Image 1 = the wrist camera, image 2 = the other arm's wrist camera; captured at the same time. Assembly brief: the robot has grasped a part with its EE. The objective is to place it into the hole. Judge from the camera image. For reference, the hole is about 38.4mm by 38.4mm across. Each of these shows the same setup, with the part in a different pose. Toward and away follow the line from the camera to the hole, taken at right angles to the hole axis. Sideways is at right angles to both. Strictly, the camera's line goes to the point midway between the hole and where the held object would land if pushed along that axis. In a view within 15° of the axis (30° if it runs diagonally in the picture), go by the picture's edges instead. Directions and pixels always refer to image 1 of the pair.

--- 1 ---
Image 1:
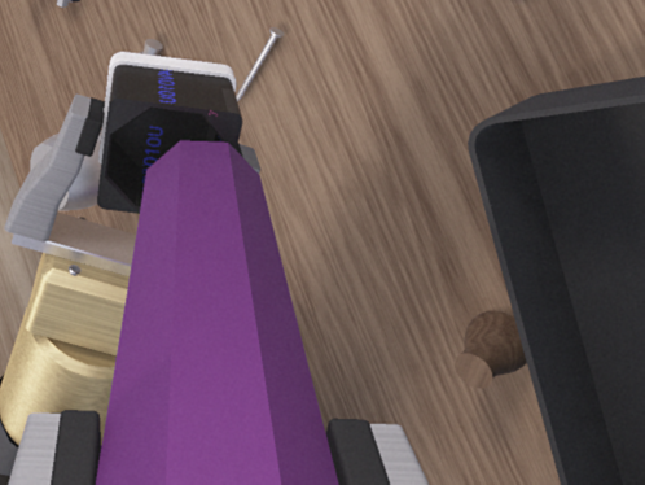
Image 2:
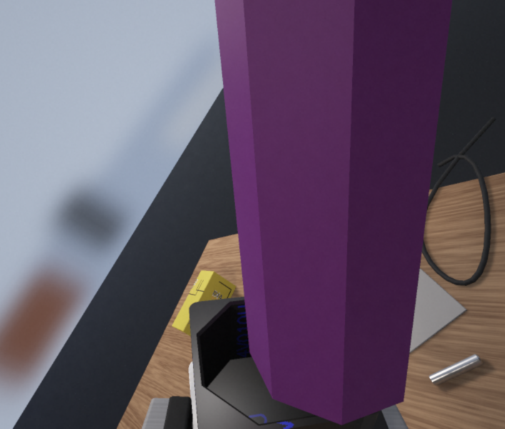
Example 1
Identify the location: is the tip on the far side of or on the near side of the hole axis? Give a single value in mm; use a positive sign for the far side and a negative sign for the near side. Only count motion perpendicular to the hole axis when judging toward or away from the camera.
+10.0
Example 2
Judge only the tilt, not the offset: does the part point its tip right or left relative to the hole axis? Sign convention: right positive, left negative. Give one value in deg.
+3
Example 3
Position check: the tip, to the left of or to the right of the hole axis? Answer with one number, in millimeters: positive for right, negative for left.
+10.6
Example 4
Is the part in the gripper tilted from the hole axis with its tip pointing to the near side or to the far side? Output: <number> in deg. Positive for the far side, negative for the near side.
+9
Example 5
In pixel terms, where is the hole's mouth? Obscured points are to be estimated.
(167, 163)
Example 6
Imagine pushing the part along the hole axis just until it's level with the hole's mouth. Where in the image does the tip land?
(201, 186)

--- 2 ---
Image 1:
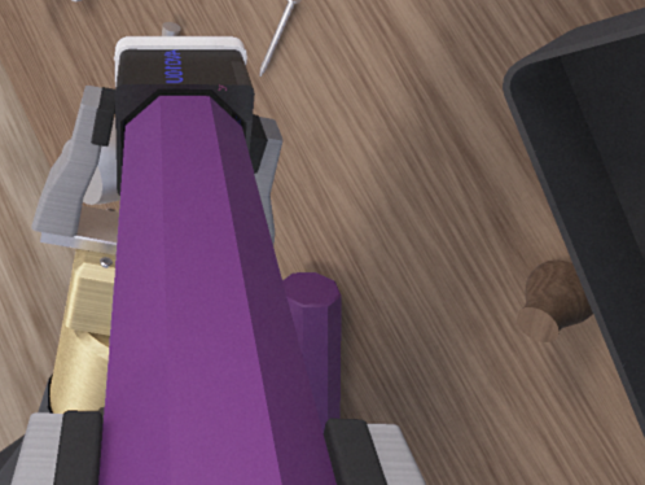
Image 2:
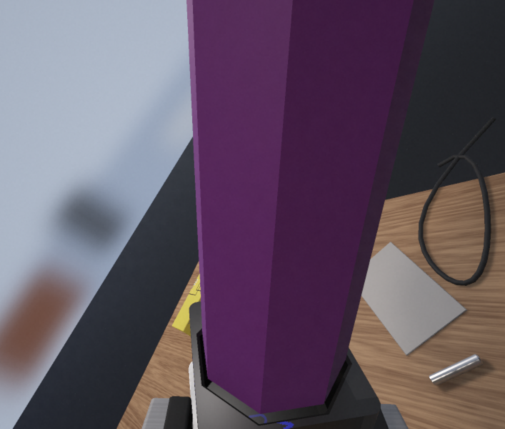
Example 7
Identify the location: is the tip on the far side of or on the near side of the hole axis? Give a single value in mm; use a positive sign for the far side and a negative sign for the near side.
0.0
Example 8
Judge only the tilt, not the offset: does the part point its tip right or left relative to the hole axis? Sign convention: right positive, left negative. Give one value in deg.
0
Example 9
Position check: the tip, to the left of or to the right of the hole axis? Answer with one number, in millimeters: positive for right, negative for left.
0.0
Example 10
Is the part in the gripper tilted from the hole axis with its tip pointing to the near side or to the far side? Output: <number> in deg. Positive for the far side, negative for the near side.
0
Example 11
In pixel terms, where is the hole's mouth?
(182, 144)
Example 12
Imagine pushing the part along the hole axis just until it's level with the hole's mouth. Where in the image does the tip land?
(182, 144)

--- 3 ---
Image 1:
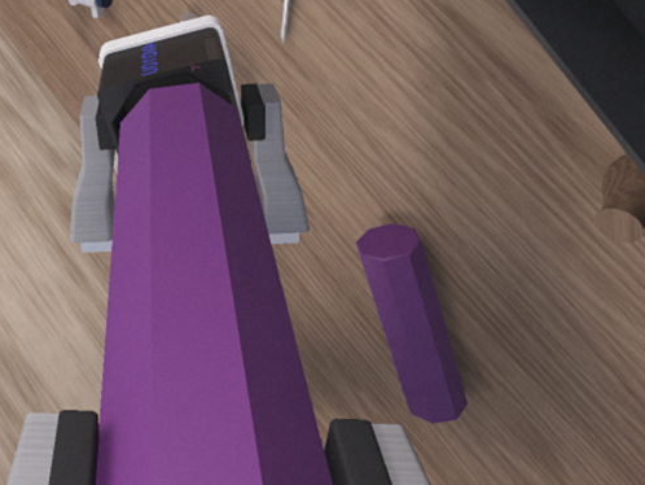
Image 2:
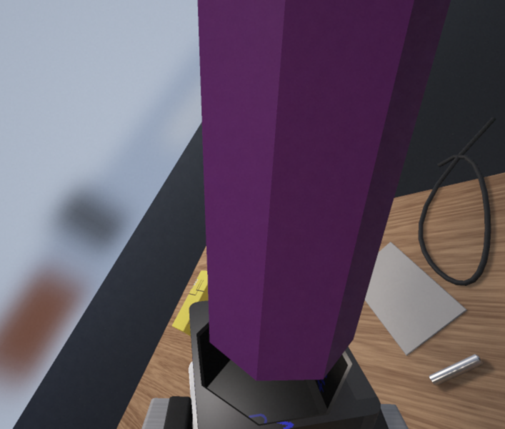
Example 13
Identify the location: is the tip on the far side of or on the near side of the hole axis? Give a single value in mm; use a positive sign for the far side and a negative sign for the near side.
-2.8
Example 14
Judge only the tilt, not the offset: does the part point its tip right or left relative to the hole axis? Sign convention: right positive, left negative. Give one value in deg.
0
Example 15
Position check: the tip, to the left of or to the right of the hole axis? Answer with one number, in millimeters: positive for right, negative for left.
+1.5
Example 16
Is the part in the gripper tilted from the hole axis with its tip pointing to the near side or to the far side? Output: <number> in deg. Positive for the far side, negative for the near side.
-2
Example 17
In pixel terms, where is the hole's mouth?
(175, 130)
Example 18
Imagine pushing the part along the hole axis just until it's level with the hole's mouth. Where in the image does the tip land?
(179, 122)

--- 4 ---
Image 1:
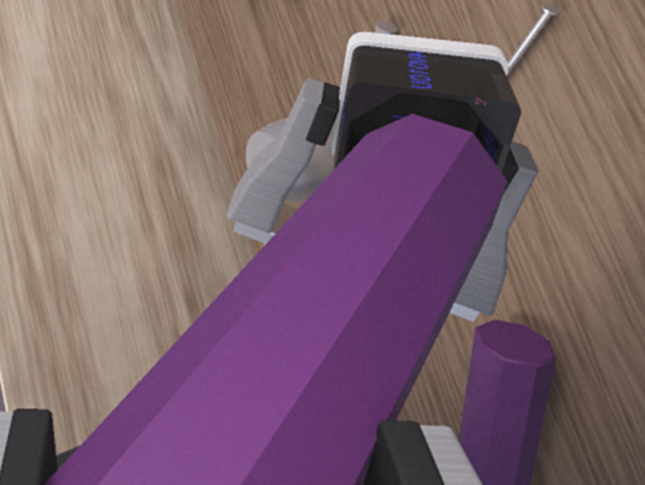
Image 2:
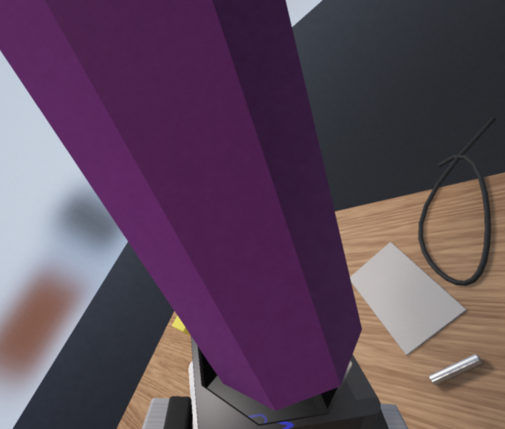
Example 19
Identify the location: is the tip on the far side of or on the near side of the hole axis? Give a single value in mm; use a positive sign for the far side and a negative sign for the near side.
+2.3
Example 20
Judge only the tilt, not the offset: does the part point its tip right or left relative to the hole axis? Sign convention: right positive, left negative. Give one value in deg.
+20
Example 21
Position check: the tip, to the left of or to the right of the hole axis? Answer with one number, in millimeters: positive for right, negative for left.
+2.2
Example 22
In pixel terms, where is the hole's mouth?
(417, 157)
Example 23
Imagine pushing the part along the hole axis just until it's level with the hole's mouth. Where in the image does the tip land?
(426, 164)

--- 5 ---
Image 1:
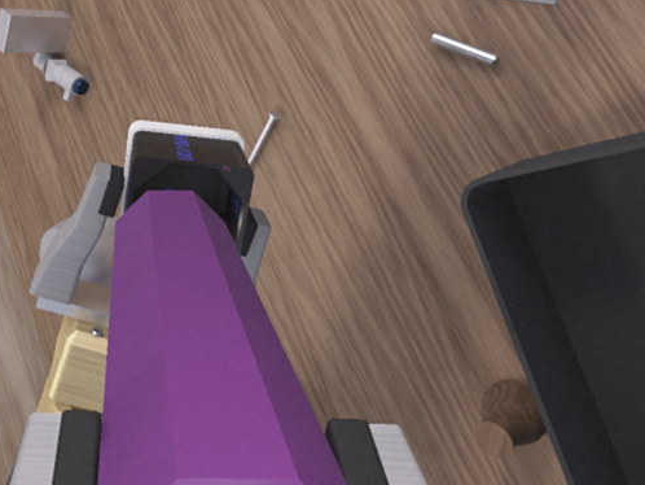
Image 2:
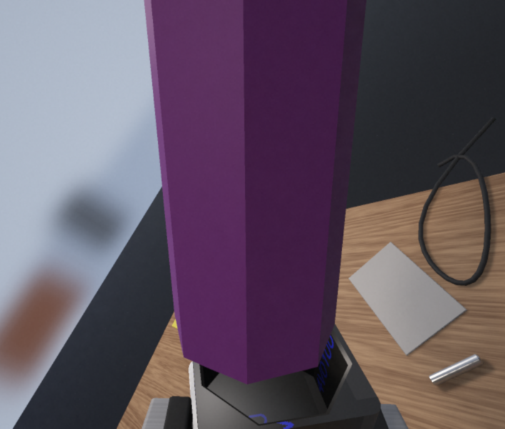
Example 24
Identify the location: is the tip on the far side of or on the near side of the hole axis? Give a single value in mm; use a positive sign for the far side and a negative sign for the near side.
+1.2
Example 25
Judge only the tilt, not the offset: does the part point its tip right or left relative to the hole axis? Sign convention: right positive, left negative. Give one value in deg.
-2
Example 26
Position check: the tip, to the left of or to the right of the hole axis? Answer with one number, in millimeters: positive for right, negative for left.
-6.9
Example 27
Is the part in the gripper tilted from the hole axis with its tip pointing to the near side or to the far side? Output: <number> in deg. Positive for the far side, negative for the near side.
+8
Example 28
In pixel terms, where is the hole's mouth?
(186, 217)
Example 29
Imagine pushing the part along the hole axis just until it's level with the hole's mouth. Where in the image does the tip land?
(167, 223)

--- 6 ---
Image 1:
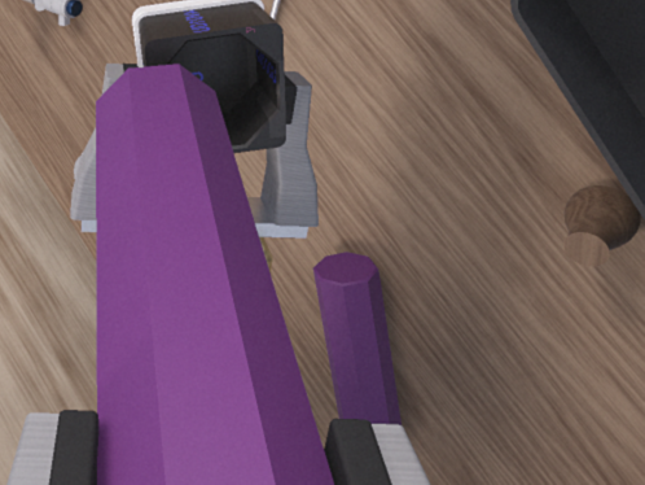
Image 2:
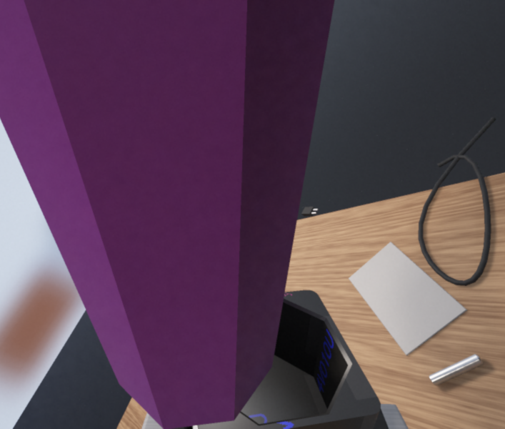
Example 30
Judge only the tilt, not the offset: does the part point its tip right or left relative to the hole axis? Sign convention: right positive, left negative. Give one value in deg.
+4
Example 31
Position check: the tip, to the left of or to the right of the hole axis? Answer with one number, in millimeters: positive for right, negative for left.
-20.3
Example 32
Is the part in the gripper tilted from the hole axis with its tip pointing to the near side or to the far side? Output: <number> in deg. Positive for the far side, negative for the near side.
-10
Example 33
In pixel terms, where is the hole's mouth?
(217, 95)
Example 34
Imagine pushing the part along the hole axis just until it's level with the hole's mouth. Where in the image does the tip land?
(154, 107)
